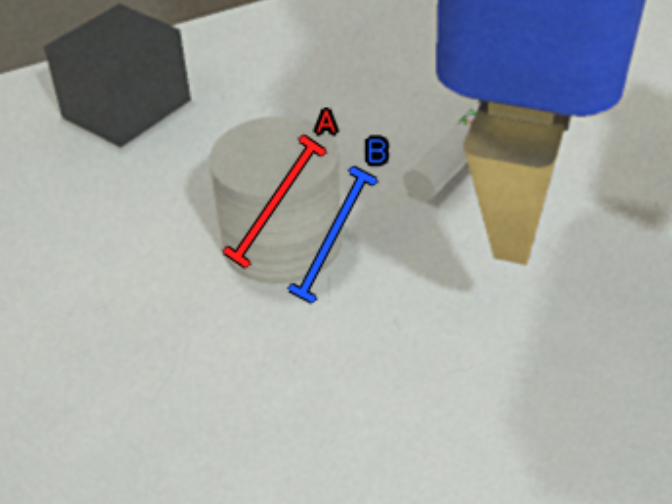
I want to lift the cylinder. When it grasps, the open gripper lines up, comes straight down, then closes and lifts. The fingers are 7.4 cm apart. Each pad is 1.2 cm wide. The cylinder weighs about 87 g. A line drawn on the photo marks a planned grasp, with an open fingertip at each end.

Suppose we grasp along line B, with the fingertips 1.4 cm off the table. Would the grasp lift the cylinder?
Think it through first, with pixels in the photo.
Open fingertips: (302, 293) and (363, 175)
Way in: clear.
The fingers overlap it by 3.3 cm from their tips.
They only catch its edge, so the first finger pushes it aside.
Answer: No
